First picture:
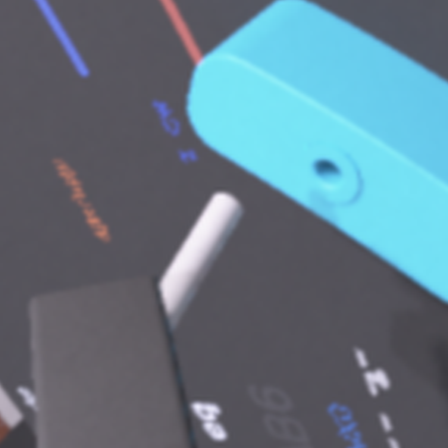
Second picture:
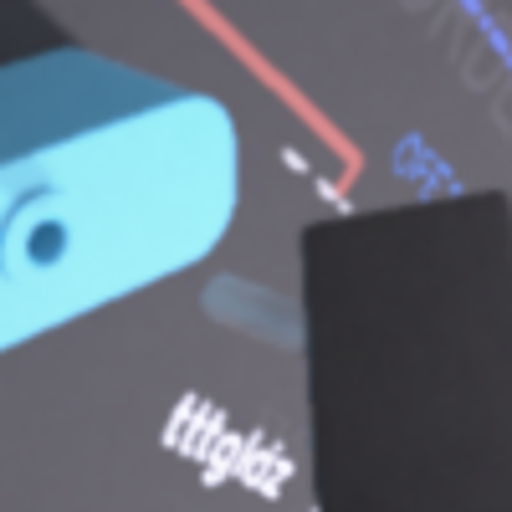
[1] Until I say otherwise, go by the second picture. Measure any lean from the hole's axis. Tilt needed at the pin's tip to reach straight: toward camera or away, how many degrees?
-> Toward, 13°
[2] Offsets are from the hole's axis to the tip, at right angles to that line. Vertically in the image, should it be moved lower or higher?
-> Lower
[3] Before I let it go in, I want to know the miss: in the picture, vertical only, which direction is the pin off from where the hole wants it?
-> Up
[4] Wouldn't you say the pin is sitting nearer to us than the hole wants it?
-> No
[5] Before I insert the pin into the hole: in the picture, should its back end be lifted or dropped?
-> Dropped
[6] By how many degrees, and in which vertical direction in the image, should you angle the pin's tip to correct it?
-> 4° up
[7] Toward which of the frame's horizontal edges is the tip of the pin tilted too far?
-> Toward the bottom edge
